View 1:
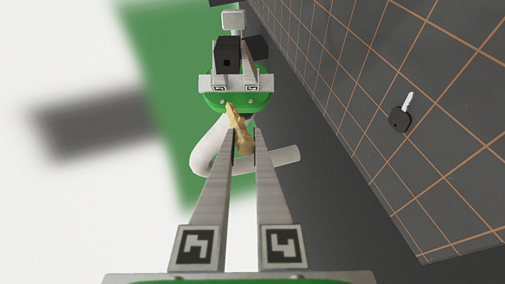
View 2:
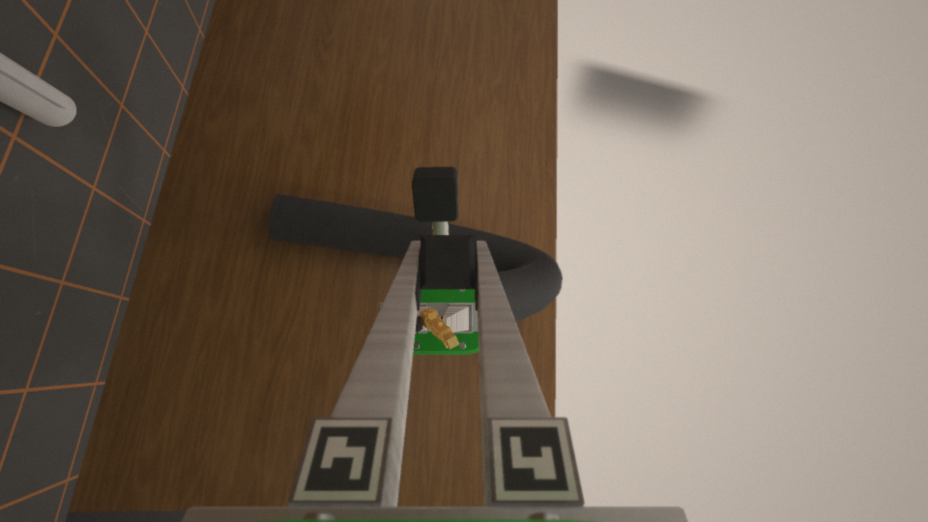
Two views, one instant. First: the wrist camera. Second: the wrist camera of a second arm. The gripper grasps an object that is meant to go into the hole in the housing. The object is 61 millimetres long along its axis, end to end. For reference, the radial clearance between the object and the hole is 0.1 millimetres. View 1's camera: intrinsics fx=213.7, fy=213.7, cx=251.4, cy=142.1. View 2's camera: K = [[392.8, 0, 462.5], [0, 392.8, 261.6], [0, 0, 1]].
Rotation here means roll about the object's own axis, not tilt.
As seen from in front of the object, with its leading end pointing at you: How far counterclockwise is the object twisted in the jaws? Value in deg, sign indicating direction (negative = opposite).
+23
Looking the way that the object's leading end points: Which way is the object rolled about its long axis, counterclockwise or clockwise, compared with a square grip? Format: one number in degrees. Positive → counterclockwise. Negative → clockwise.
-23
